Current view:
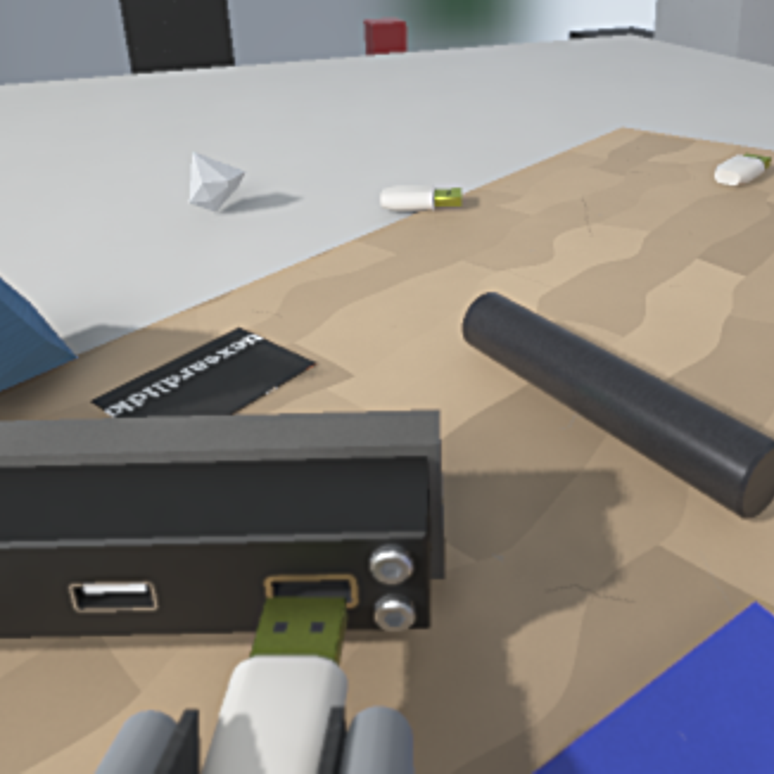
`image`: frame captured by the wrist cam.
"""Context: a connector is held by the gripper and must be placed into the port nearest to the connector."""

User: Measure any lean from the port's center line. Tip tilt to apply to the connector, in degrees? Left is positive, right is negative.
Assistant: +2°
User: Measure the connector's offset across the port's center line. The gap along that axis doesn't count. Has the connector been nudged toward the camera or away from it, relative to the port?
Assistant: Toward it
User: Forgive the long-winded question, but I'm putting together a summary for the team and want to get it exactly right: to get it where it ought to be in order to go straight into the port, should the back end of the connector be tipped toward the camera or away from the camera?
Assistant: Away
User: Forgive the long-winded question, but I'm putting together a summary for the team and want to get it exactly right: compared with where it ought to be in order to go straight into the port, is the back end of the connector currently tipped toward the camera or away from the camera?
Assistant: Toward
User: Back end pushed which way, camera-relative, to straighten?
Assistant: Away from the camera.
